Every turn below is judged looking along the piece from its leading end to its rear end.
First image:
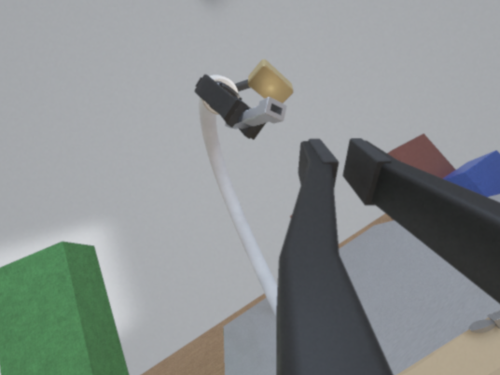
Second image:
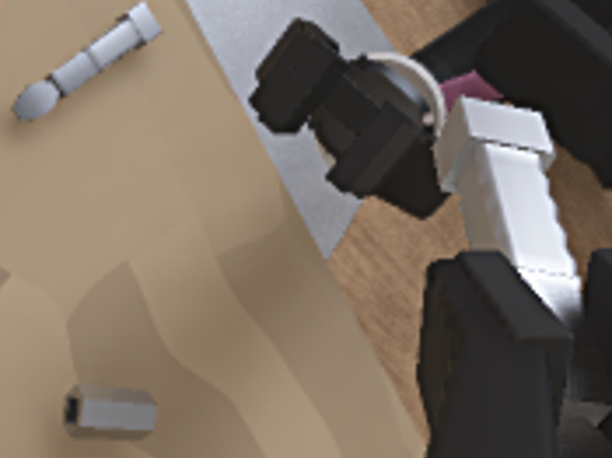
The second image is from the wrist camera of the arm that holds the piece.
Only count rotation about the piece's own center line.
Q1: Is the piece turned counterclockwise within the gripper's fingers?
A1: yes
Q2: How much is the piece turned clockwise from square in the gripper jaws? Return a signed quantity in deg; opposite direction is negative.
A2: -13
